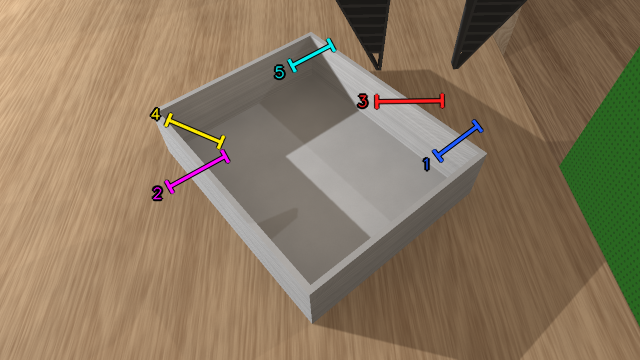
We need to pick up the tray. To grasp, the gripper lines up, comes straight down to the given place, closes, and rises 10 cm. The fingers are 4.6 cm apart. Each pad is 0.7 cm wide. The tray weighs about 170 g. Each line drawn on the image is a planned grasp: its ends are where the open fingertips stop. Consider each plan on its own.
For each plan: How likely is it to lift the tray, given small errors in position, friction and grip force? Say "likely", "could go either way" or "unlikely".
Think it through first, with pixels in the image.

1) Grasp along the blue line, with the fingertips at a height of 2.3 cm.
Open fingertips: [437, 155] and [477, 126]
Way in: clear.
The fingers overlap it by 2.2 cm from their tips.
Width at the pads: 0.4 cm
Once gripped, the pads press on it head-on.
Weight: about 170 g
Center of mass: [311, 159], 9.7 cm horizontally from the middle of where it's gripped
The pads can hold that.
Answer: likely

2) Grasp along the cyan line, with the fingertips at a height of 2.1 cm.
Open fingertips: [292, 65] and [331, 45]
Way in: a finger hits the tray at [286, 43].
Answer: unlikely

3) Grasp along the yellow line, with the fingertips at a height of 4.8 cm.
Open fingertips: [168, 119] and [220, 142]
Way in: clear.
Between the pads: nothing. They close 0.5 cm short of it.
Answer: unlikely

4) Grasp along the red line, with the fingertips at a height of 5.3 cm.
Open fingertips: [376, 101] and [442, 100]
Way in: clear.
Between the pads: nothing. They close 0.9 cm short of it.
Answer: unlikely
